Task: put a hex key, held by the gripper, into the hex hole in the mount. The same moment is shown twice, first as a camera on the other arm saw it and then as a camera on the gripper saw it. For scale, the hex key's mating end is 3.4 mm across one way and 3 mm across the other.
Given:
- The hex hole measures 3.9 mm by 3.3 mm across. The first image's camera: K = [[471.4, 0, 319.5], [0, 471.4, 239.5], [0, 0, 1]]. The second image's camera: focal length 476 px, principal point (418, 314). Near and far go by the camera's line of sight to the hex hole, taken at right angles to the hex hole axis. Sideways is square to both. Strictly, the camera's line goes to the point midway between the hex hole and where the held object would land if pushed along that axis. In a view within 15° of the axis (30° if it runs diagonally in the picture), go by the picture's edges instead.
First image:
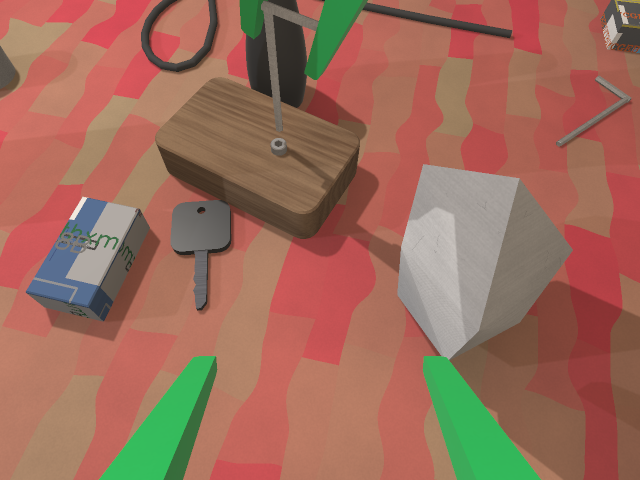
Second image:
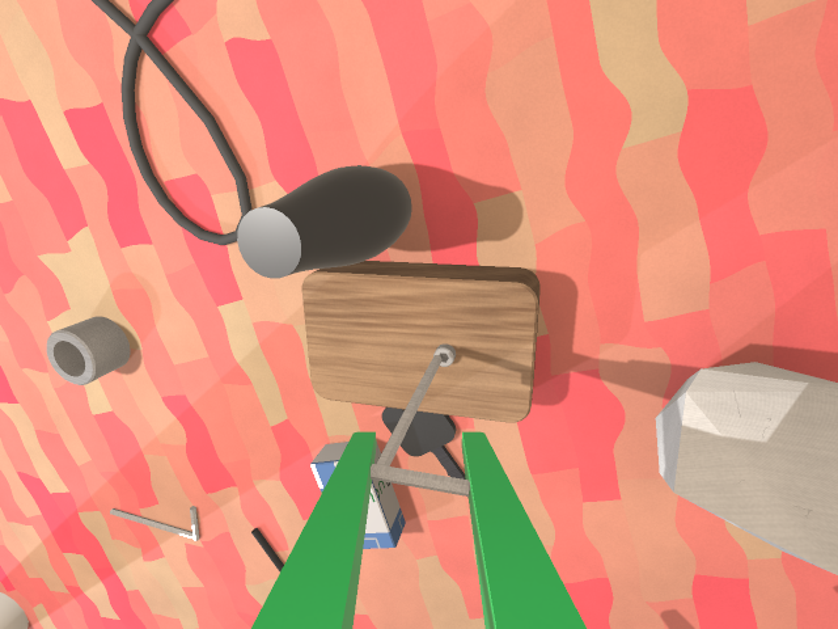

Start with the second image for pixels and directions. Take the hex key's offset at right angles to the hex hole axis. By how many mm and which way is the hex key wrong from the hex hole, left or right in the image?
2 mm left
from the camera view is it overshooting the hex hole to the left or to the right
to the left
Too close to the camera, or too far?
Too close.
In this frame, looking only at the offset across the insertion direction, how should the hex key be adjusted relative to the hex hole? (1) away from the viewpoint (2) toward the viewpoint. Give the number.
1
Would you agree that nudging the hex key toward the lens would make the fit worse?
Yes
